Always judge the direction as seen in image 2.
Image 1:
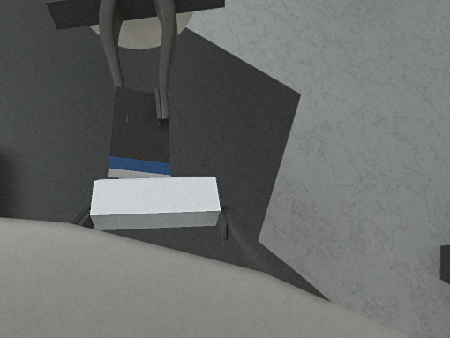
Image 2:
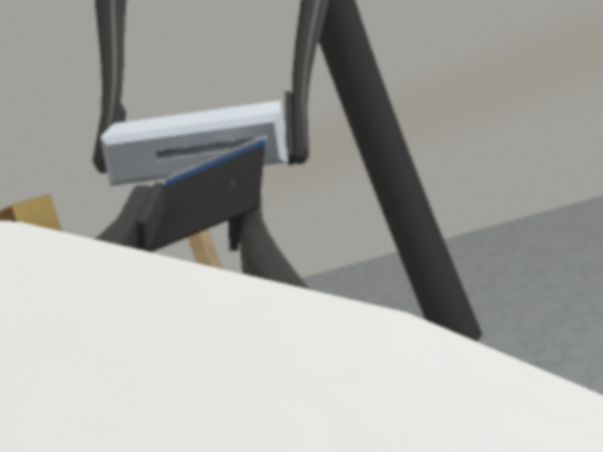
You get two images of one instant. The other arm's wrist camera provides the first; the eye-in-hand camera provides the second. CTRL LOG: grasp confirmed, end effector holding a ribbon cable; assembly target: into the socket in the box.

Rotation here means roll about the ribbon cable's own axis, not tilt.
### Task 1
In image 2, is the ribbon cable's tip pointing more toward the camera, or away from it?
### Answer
away
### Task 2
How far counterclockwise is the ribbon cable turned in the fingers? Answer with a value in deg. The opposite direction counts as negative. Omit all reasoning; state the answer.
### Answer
23
